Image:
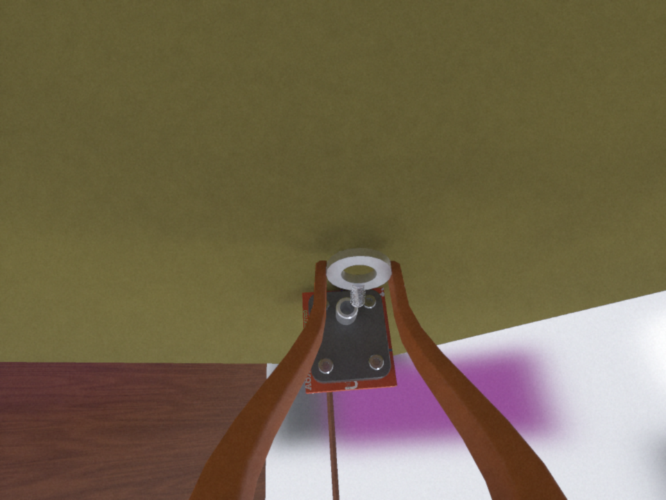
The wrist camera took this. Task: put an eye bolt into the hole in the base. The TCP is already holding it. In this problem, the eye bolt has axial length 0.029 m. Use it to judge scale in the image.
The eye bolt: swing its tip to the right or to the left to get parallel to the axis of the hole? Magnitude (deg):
left, 5°
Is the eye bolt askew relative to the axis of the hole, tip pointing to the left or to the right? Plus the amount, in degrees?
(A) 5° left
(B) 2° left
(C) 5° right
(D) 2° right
C
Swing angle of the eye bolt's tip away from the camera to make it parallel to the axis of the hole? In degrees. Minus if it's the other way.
9
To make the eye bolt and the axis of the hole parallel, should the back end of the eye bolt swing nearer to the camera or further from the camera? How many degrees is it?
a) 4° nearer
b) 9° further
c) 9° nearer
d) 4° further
c
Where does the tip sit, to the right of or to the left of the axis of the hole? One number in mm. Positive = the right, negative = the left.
3.0
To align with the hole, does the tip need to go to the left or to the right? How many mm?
left, 3.0 mm
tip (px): [357, 300]
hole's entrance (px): [347, 307]
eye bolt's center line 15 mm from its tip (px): [358, 277]
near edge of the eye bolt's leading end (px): [356, 307]
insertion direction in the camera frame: [-0.01, 0.43, 0.90]
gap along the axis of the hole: 10.0 mm
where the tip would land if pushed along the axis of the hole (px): [355, 309]
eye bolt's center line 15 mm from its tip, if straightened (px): [361, 286]
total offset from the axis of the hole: 3.0 mm
